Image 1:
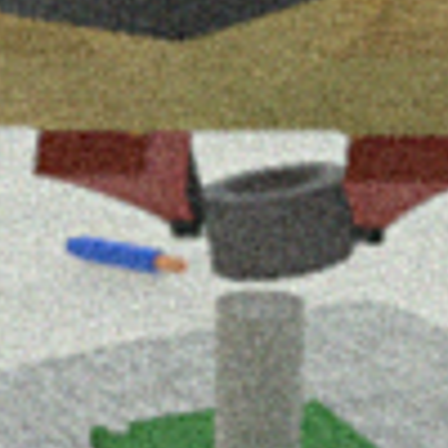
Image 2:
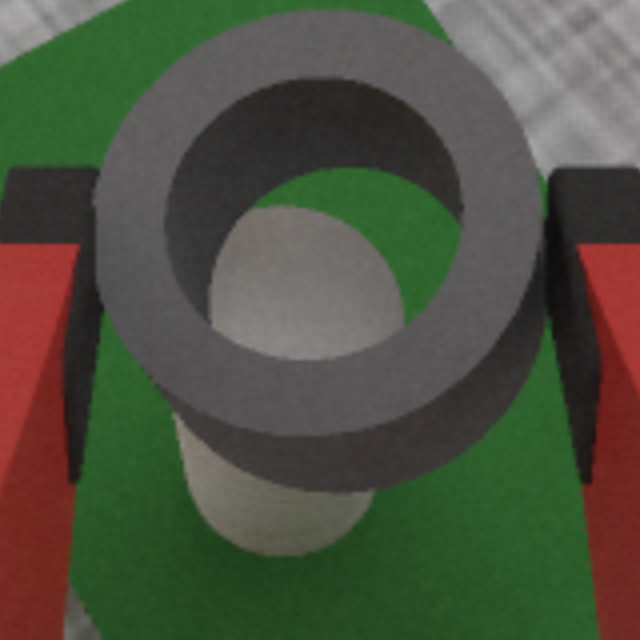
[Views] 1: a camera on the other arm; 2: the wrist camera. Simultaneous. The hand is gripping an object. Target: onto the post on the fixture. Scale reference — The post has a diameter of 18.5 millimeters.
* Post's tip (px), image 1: x=260, y=302
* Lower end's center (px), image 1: x=282, y=260
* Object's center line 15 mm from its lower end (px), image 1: x=274, y=186
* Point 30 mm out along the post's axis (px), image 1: x=264, y=155
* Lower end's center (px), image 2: x=343, y=293
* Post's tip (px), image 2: x=281, y=321
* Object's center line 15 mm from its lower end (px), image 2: x=314, y=220
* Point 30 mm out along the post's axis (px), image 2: x=279, y=175
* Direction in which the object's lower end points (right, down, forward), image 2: [0.15, 0.33, 0.93]
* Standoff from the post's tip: 9 mm
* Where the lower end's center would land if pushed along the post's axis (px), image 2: x=339, y=332
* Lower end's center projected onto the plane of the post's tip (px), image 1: x=281, y=305

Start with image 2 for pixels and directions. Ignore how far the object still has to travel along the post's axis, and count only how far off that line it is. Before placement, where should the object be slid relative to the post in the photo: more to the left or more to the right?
It should be slid more to the left.

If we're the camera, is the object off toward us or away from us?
toward us

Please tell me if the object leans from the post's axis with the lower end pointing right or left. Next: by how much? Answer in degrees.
Right, 8 degrees

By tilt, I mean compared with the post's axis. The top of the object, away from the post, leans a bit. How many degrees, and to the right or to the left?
8° to the left

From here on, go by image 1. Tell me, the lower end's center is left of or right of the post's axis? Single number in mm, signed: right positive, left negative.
4

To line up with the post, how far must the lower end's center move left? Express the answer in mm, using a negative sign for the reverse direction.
4
